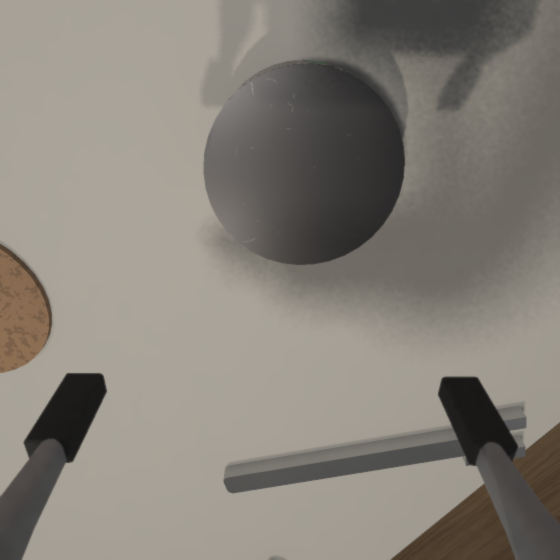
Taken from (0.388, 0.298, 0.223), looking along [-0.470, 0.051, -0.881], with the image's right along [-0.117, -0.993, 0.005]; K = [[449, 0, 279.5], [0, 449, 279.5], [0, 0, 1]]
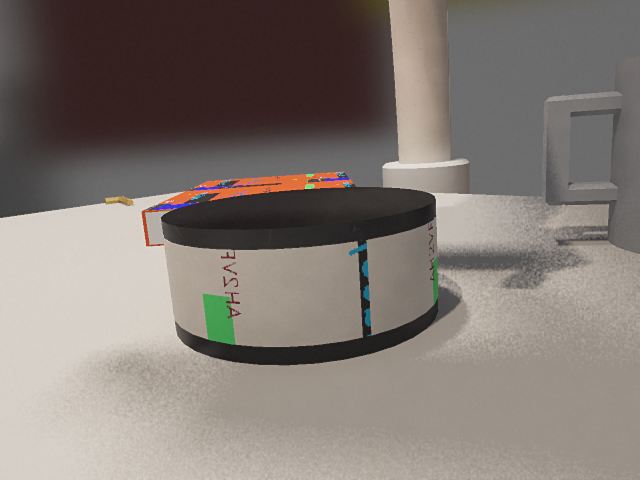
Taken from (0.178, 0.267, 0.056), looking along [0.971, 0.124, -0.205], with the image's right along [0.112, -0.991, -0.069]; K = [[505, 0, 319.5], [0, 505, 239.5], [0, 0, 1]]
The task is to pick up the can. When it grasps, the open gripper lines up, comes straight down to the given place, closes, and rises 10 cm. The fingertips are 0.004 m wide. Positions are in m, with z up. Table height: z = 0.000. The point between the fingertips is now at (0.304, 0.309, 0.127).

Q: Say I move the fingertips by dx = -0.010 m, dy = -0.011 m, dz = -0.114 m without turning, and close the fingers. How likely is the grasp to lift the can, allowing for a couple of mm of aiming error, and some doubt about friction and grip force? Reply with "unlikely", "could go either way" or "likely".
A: unlikely

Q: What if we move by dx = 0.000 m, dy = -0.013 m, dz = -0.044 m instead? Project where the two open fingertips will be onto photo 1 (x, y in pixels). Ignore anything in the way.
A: (182, 297) and (437, 300)

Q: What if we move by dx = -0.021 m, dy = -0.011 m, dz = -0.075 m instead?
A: (200, 302) and (408, 305)

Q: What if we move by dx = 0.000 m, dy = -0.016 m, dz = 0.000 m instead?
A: (161, 379) and (496, 382)

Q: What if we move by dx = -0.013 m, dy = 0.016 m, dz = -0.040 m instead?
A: (110, 341) and (359, 343)

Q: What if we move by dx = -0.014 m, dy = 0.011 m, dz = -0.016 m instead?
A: (102, 383) and (386, 386)

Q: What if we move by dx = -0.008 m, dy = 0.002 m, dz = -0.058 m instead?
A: (156, 300) and (387, 303)

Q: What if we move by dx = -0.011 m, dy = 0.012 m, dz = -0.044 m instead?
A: (123, 328) and (369, 331)
